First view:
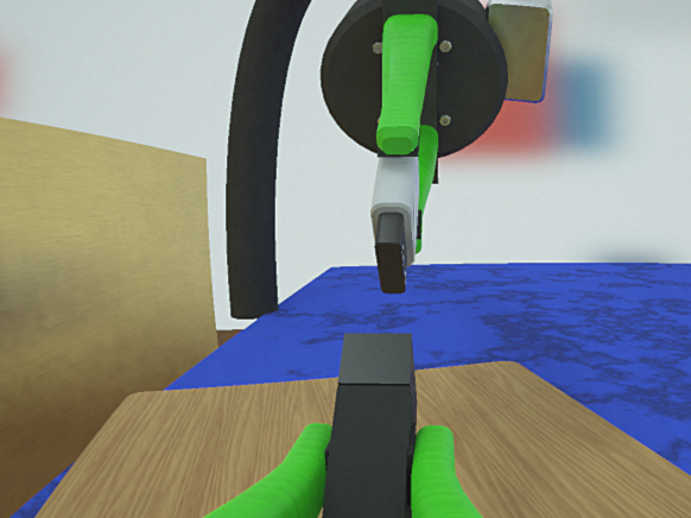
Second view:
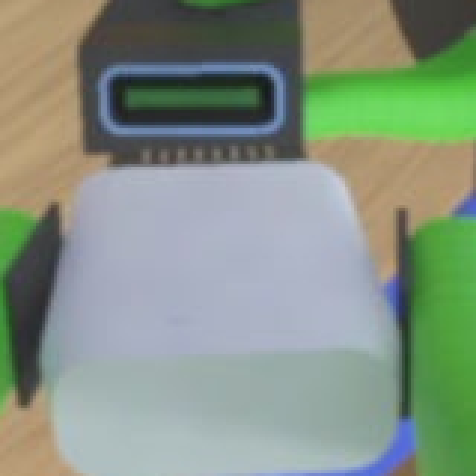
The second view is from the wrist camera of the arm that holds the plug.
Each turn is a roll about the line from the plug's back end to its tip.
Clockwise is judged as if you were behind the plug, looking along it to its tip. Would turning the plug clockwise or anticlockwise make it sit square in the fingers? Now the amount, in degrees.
Clockwise, 0.1°
